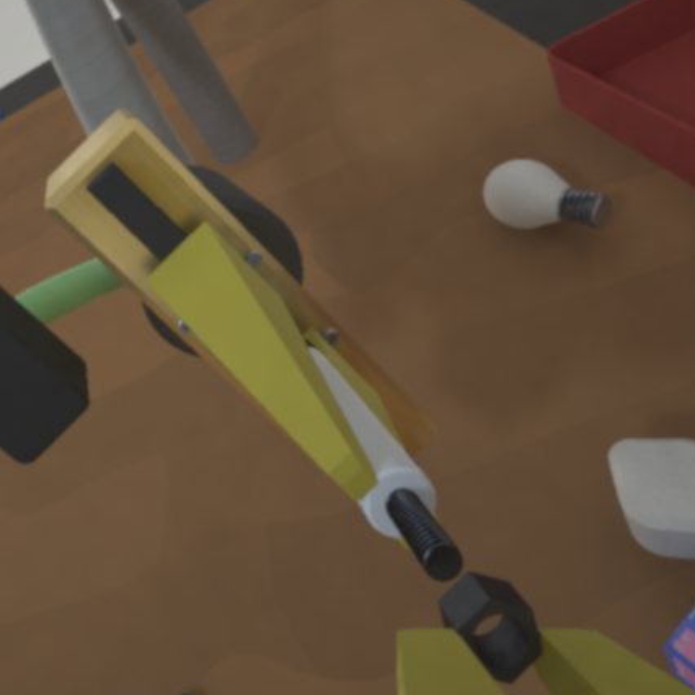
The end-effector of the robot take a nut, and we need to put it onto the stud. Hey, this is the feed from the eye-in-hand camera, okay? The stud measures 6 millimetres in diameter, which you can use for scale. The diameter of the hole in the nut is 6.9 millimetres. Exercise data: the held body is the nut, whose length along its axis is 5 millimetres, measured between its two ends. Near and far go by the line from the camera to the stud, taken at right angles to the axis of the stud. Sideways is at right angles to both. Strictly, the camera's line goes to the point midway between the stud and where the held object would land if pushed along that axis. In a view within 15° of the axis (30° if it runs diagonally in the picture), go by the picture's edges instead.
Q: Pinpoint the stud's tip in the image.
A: (444, 563)

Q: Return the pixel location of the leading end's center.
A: (477, 609)

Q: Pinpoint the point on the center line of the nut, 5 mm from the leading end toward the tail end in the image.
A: (499, 641)

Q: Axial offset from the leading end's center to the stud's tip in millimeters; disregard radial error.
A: 8.4 mm

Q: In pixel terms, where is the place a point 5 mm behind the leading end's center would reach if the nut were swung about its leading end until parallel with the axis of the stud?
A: (499, 641)

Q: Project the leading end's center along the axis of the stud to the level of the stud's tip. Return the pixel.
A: (444, 563)
